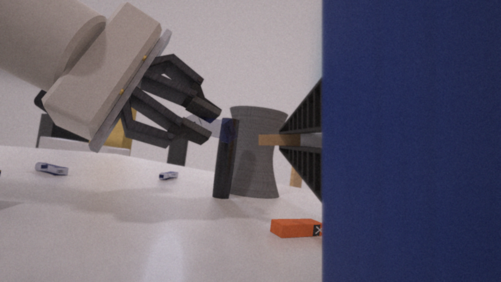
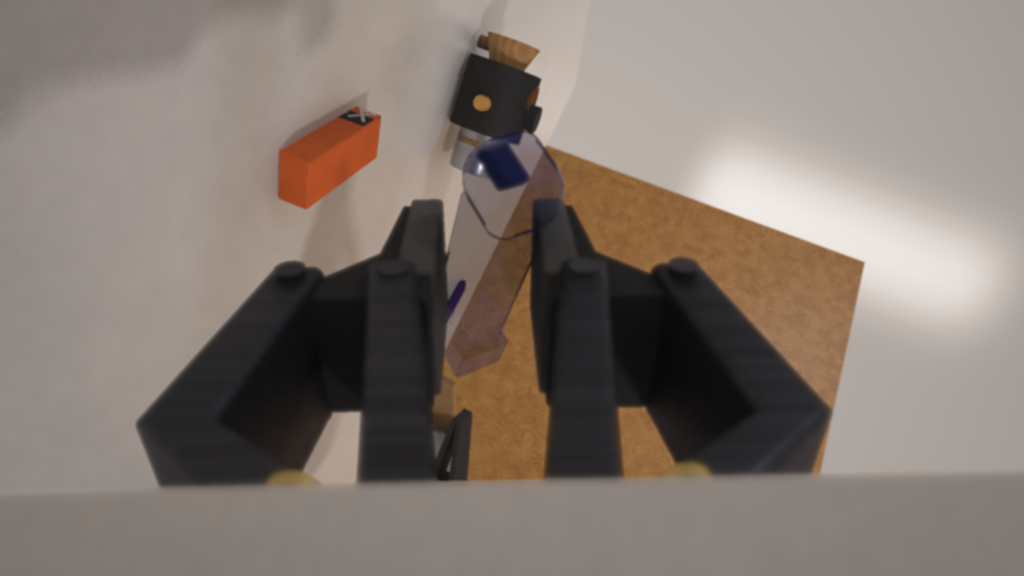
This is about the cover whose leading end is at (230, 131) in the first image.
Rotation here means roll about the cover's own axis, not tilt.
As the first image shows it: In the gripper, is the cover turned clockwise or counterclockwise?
Clockwise
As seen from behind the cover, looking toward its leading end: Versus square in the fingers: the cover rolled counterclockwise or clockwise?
Counterclockwise
